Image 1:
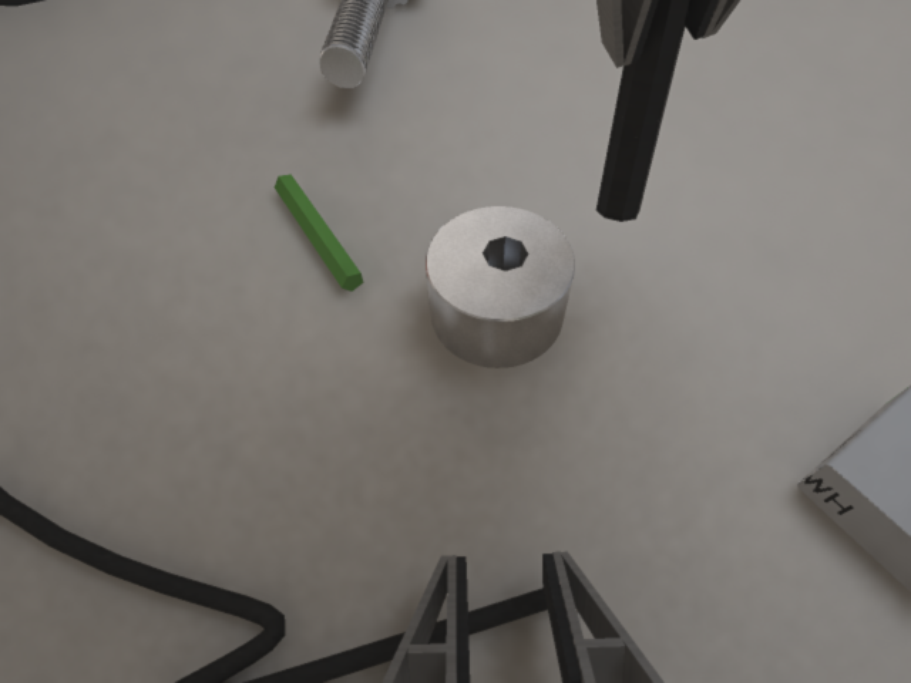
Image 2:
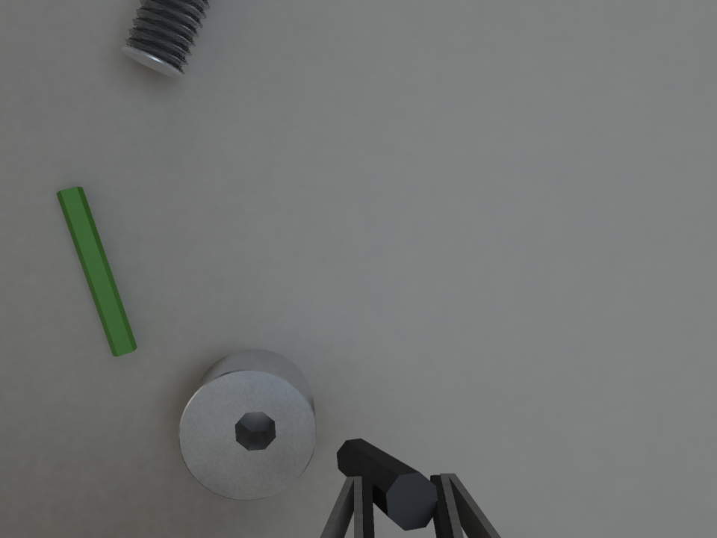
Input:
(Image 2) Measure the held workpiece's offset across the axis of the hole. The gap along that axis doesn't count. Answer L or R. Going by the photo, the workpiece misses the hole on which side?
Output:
R

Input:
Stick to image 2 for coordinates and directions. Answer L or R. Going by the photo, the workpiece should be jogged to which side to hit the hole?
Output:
L

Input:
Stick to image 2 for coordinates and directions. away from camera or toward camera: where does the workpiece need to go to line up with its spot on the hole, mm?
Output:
toward camera, 6.5 mm

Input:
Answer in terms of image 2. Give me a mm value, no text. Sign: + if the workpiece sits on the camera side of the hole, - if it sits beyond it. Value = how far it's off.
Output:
-6.5

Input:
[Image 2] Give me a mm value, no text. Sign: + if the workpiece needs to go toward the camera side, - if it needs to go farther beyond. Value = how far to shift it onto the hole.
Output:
6.5

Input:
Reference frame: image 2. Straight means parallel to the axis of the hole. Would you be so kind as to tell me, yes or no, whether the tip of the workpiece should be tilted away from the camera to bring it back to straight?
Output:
No

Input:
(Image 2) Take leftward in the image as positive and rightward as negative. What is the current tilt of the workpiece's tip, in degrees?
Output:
7°

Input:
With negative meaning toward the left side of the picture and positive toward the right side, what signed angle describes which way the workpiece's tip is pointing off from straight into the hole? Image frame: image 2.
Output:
-7°
